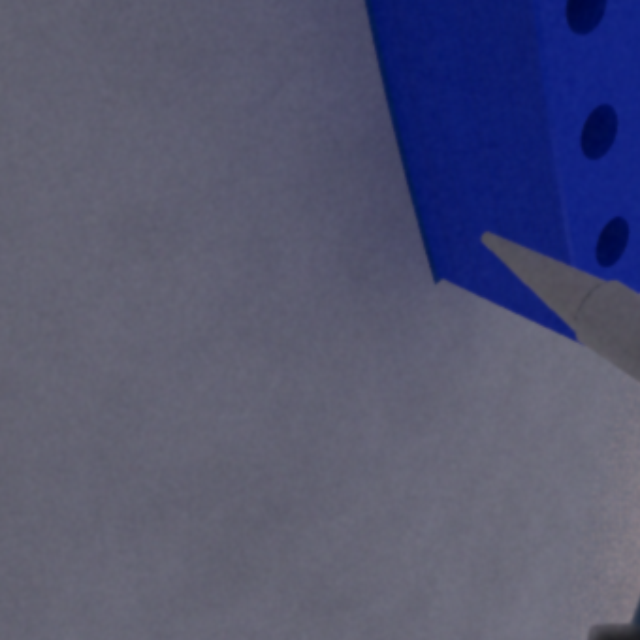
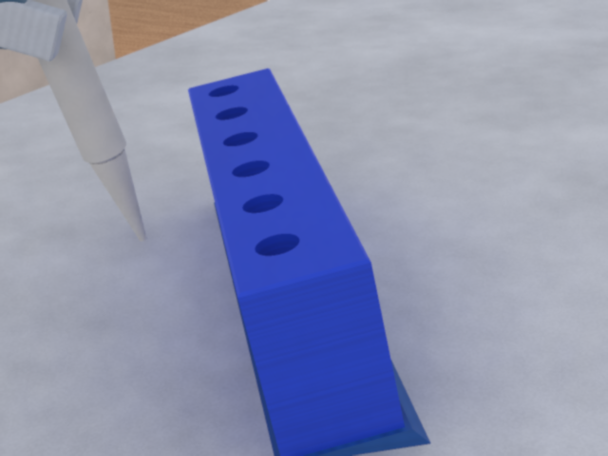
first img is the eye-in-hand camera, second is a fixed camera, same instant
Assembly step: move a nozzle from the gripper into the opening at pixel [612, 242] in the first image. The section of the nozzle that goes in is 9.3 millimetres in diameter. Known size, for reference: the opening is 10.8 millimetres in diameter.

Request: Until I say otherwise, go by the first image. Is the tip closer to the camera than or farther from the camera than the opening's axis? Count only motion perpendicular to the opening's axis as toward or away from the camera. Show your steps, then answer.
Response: The first image: tip at [485, 236], opening at [612, 242]
The second image: tip at [143, 239], opening at [277, 244]
Let g be the gap along the axis, d the offset away from the first image's camera, and s the offset downward in the first image
s ≈ 7.7 mm
In the first image it looks -20.4 mm out along the axis: 0.84 g + 0.54 d - 0.01 s = -20.4
In the second image it looks 9.3 mm out along the axis: 0.9 g - 0.3 d - 0.31 s = 9.3
Solving: g = 0.3 mm, d = -38.1 mm
Answer: Closer

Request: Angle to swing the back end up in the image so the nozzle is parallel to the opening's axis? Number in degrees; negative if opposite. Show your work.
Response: Tip at [485, 236]
30 mm back along its center line: [616, 322]
If it were straight, that would be at [626, 296]
The difference has a component of 28.7 px down in the image
At about 6.66 px/mm, that's 28.7 / 6.66 = 4.3 mm
Its back end leans asin(4.3 / 30) = 8° that way, so its tip points up in the image
Answer: +8

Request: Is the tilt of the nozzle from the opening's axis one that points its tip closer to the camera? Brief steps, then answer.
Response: If it were straight, the nozzle would be seen about 50° from end-on
It's seen about 52° from end-on
Its back end leans 52 - 50 = 2° farther from the camera, so its tip points closer to the camera
Answer: Yes
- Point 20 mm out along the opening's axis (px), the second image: [258, 167]
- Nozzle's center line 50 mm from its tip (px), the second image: [66, 63]
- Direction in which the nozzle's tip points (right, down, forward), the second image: [0.27, 0.80, 0.53]
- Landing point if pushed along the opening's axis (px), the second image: [143, 240]
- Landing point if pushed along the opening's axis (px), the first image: [484, 236]

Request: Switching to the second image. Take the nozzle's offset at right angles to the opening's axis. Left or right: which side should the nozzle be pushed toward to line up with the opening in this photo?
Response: right
